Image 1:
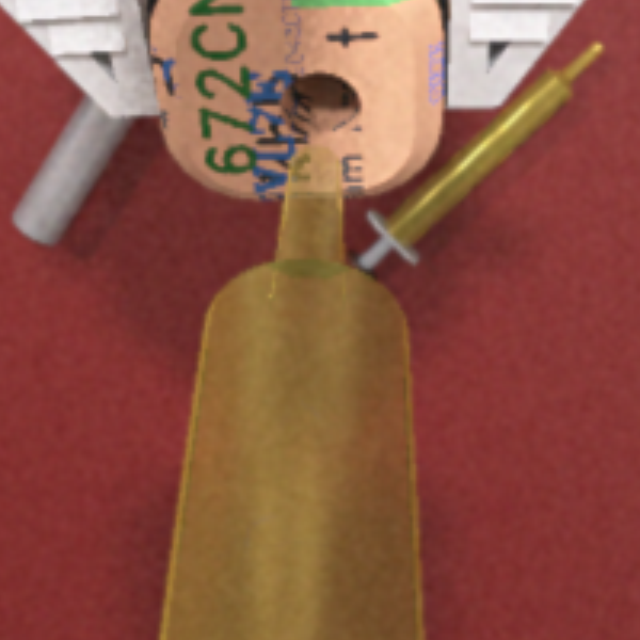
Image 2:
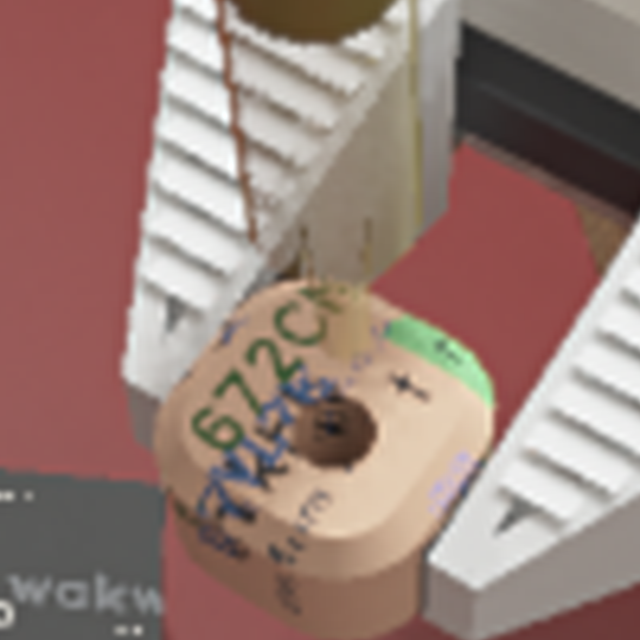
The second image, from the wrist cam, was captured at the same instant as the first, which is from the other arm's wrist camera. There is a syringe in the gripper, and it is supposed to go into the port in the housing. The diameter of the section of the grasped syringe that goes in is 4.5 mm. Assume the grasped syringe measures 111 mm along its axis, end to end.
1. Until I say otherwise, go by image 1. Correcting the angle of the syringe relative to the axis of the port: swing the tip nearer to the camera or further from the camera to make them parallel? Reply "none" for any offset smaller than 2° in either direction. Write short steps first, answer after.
If it were straight, the syringe would be seen about 34° from end-on
It's seen about 34° from end-on
Its back end leans 34 - 34 = 0°
Final answer: none

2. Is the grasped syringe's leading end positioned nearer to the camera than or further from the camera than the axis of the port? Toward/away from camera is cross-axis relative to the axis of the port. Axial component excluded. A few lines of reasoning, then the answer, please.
Image 1: tip at (314, 166), port at (320, 108)
Image 2: tip at (343, 339), port at (334, 432)
Let g be the gap along the axis, d the offset away from image 1's camera, and s the offset to the right in image 1
s ≈ -0.2 mm
In image 1 it looks 4.2 mm out along the axis: 0.51 g + 0.86 d = 4.2
In image 2 it looks 6.7 mm out along the axis: 0.44 g - 0.62 d - 0.65 s = 6.7
Solving: g = 11.9 mm, d = -2.2 mm
Final answer: Nearer
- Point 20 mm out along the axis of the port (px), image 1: (311, 262)
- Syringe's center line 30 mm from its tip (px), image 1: (298, 497)
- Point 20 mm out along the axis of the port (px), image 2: (319, 306)
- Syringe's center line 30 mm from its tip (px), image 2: (324, 107)
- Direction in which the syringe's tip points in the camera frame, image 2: [0.05, 0.65, 0.76]
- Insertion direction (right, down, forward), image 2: [0.06, 0.65, 0.76]
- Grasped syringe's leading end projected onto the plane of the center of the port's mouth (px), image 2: (351, 411)
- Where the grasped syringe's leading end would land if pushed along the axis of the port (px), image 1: (320, 84)
